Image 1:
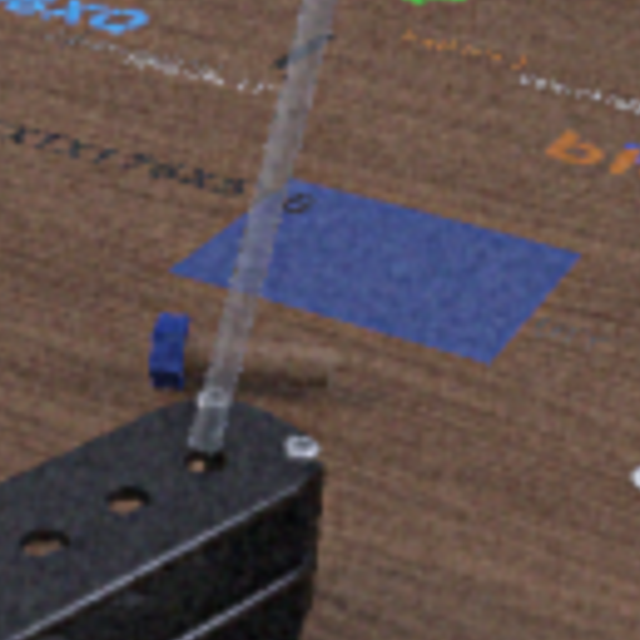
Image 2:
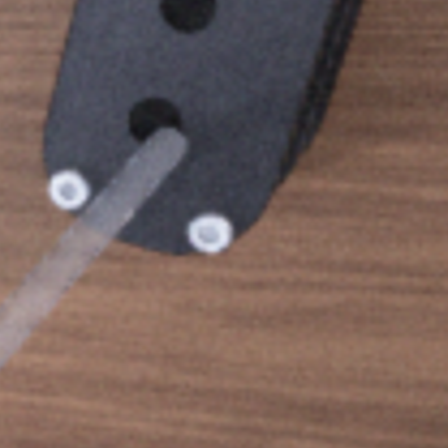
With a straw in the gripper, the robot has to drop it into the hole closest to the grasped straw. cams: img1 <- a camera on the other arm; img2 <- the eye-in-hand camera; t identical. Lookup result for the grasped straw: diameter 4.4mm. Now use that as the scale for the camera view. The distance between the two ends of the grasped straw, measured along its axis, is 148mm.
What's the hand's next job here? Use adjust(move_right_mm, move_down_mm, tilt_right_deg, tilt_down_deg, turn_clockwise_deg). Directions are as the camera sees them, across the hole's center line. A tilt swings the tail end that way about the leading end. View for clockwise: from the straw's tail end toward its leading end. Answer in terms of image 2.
adjust(-2.3, -2.1, 6, -11, 0)
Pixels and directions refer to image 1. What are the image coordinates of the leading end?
(203, 445)
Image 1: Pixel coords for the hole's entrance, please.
(207, 460)
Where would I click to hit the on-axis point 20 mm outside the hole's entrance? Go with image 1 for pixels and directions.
(211, 340)
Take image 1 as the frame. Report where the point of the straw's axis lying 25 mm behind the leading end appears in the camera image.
(244, 292)
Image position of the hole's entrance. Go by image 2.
(155, 122)
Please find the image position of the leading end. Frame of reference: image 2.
(170, 143)
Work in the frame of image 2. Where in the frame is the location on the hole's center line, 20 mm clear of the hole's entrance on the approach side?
(109, 171)
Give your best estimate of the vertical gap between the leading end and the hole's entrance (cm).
0.1 cm
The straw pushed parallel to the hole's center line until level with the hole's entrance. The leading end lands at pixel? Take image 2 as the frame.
(171, 141)
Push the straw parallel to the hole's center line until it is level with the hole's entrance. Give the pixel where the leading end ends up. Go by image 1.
(203, 448)
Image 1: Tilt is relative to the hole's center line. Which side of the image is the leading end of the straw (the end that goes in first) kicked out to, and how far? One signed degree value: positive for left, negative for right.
11°
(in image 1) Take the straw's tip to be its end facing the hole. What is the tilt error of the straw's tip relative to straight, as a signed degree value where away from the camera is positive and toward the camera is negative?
-5°
